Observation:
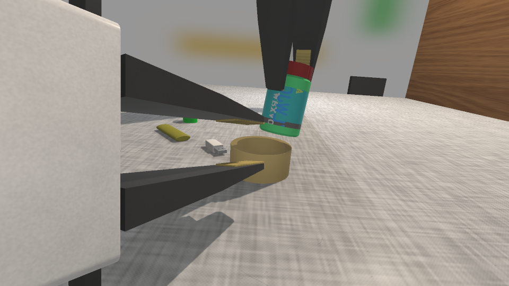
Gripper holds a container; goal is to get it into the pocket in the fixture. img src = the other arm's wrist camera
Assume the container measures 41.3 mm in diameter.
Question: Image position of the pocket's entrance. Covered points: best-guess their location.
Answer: (261, 144)
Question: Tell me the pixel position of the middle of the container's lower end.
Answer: (278, 132)
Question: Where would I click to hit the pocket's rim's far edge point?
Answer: (262, 137)
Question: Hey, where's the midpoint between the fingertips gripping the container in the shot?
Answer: (289, 88)
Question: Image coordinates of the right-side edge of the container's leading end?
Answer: (296, 136)
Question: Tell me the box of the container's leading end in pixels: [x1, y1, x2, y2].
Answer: [260, 128, 296, 137]
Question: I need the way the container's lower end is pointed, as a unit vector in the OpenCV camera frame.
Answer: [-0.20, 0.97, 0.15]
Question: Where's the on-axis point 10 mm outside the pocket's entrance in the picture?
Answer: (261, 135)
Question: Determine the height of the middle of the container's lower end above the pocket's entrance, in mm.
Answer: 13.4 mm
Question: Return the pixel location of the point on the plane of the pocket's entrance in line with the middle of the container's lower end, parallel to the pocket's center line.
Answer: (277, 145)
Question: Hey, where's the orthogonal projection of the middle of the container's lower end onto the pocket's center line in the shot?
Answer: (262, 131)
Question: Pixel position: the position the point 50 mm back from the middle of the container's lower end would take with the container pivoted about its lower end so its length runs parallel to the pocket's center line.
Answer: (283, 83)
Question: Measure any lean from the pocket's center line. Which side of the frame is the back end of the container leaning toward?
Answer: Right
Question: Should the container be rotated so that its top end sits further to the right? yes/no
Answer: no
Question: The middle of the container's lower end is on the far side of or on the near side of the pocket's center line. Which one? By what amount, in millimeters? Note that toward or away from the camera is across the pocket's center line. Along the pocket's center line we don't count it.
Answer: Can't tell exactly from this view: somewhere between 9.0 mm to the near side and 6.0 mm to the far side. A closer look or another angle would help.
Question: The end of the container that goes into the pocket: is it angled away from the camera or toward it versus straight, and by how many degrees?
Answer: Toward the camera, 9.3°
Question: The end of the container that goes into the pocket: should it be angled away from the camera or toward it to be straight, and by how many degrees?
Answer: Away from the camera, 9.3°
